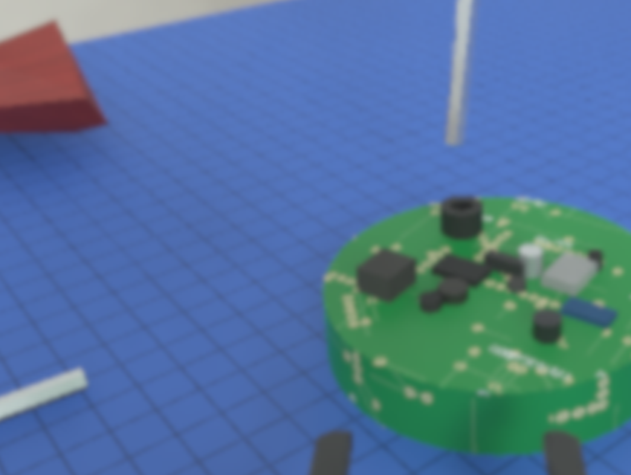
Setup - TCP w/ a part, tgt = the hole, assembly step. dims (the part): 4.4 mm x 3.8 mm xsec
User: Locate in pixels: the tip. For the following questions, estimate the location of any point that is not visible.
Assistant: (453,142)
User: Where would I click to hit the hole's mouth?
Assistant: (461,204)
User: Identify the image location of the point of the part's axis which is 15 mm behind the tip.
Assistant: (460,74)
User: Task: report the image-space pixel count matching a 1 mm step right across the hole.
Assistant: 4.5
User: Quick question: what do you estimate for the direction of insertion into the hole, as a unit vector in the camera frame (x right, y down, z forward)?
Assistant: [0.02, 0.92, 0.39]
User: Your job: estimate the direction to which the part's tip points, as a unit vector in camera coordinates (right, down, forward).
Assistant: [-0.10, 0.95, 0.29]
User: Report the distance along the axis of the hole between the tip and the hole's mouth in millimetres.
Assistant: 16.3 mm
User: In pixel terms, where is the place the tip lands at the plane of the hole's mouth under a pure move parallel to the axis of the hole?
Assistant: (454,210)
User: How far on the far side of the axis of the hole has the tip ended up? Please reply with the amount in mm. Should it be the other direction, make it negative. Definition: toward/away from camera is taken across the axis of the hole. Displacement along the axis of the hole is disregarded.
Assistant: -2.5
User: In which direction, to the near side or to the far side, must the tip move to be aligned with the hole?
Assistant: far side
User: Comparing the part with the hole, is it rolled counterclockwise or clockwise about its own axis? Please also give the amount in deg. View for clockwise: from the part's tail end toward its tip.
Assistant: Unclear from this view: probably between 2 deg clockwise and 64 deg counterclockwise. I'd look again from closer, or from another side.
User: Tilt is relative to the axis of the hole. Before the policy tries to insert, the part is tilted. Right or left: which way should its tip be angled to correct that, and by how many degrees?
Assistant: Right, 7 degrees
